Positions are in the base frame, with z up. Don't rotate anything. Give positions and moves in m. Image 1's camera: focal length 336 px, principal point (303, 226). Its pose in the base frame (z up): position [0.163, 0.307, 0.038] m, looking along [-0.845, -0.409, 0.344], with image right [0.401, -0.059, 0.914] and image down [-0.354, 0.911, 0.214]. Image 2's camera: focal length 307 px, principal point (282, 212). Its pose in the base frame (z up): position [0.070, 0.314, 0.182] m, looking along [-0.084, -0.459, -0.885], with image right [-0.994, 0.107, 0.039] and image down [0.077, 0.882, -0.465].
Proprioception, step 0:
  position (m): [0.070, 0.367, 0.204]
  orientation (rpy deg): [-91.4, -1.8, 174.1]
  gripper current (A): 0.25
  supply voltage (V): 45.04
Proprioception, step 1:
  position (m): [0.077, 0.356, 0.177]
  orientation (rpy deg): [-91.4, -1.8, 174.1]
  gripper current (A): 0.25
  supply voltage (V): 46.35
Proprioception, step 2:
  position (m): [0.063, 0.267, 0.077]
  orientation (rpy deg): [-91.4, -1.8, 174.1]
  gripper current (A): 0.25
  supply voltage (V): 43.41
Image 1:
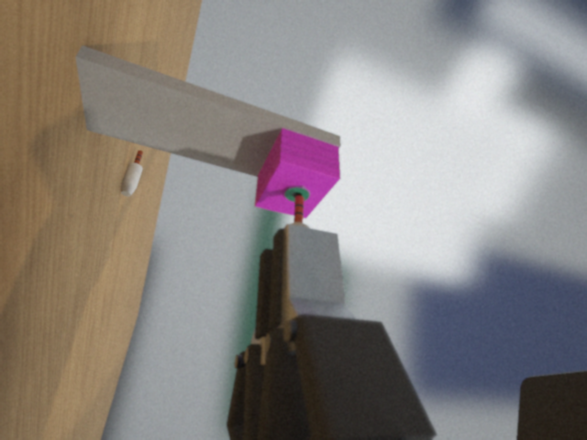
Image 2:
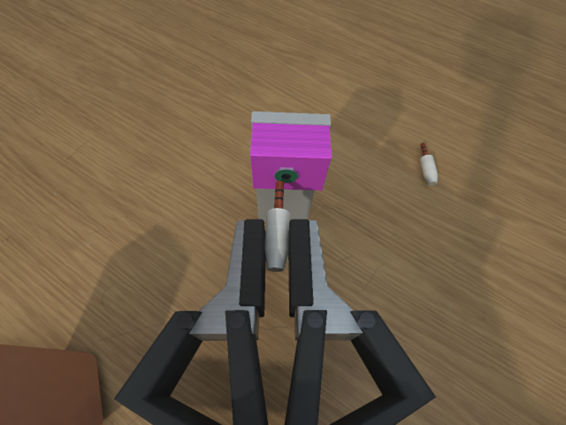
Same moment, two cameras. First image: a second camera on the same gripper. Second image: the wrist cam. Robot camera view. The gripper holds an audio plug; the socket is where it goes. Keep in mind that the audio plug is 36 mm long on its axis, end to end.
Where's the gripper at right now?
[0.063, 0.267, 0.077]
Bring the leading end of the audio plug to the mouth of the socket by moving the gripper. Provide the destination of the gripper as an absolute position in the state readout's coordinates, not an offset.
[0.060, 0.264, 0.077]
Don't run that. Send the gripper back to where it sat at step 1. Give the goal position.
[0.077, 0.356, 0.177]
